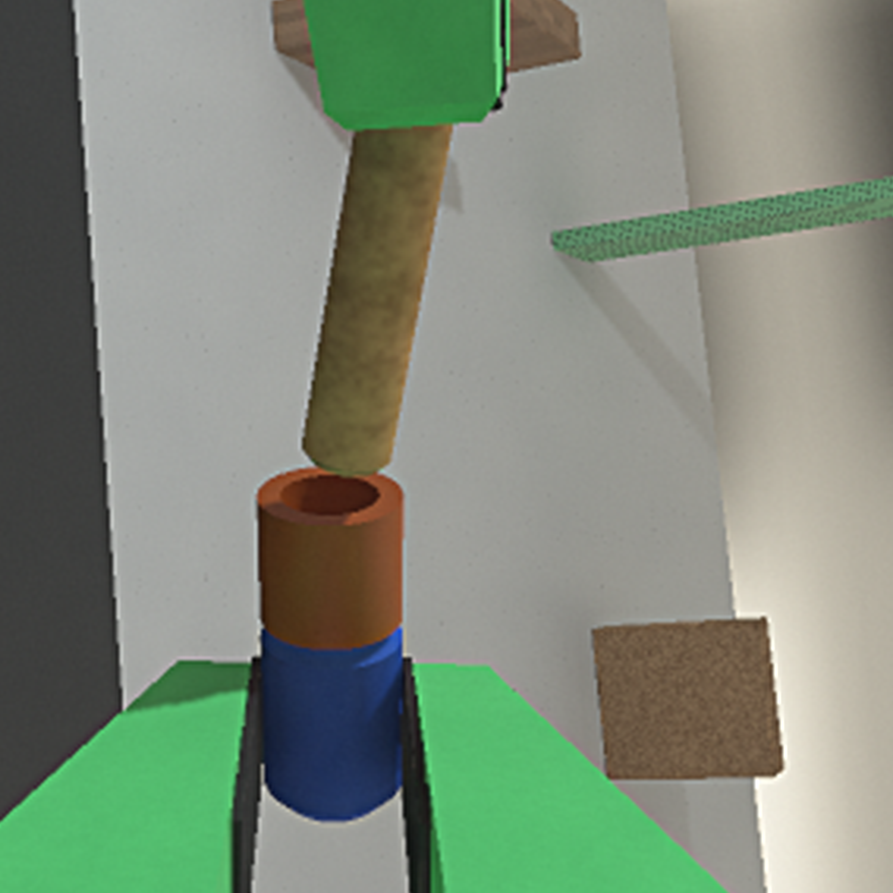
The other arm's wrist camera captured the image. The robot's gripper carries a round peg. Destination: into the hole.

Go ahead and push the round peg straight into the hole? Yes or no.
No. Swing the round peg's back end 10 deg left, pivoting on its tip. Shift the round peg 1 mm left and 2 mm farther from the camera. Then guide it straight in.
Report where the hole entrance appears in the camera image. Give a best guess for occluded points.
(329, 494)
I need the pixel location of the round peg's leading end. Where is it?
(344, 462)
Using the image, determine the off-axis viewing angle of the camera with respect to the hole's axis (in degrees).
66 deg
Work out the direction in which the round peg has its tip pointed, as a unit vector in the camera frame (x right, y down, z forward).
[-0.15, 0.94, 0.32]
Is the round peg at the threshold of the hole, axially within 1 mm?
no
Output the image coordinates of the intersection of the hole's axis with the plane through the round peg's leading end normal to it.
(329, 448)
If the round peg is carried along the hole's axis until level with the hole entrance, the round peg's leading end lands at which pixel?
(344, 509)
